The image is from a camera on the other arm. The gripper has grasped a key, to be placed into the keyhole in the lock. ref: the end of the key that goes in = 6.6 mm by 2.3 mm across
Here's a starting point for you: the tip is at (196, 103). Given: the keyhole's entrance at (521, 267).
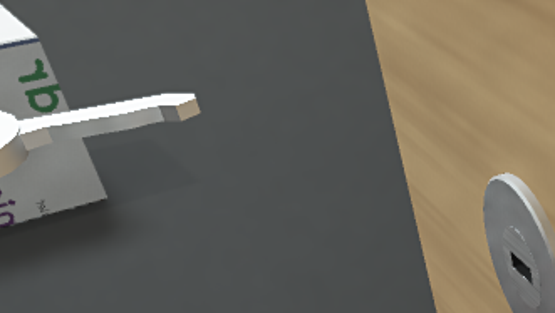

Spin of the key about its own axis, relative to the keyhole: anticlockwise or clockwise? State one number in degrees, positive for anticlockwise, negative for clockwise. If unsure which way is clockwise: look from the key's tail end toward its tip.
0.0
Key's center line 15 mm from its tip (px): (85, 124)
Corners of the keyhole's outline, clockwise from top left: (510, 250), (530, 268), (533, 285), (513, 266)
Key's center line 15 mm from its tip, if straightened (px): (85, 125)
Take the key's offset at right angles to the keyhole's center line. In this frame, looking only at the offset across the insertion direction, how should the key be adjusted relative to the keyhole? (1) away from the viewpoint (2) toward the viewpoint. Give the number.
2
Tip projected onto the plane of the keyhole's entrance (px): (399, 62)
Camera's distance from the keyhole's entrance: 15.1 cm
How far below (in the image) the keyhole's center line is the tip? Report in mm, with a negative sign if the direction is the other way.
-33.5
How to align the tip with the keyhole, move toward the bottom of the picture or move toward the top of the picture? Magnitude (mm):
33.5 mm down
